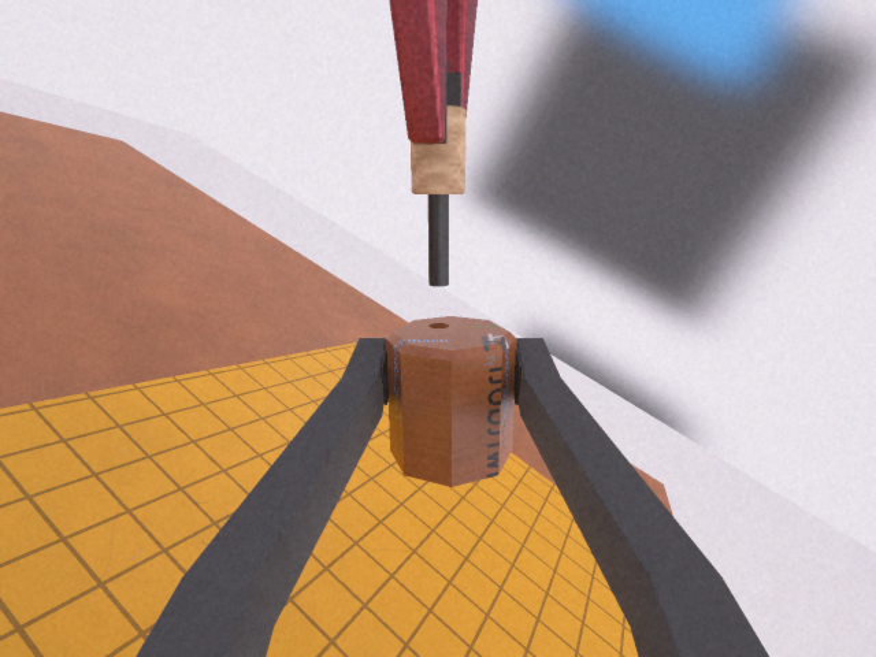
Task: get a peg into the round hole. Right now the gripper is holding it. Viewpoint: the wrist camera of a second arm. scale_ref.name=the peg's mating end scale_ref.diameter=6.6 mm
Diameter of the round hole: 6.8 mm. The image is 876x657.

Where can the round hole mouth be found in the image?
(439, 325)
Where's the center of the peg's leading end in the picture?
(438, 284)
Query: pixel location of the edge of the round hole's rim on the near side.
(439, 328)
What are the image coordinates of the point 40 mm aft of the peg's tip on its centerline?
(438, 155)
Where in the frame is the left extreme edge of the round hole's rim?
(428, 325)
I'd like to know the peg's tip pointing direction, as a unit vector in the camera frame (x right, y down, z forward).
[0.00, 0.96, 0.28]
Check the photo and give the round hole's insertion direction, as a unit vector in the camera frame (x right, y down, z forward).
[0.00, 0.96, 0.28]
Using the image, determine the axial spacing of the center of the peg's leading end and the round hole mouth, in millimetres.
14 mm
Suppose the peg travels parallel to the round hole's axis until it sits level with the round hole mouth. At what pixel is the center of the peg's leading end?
(439, 325)
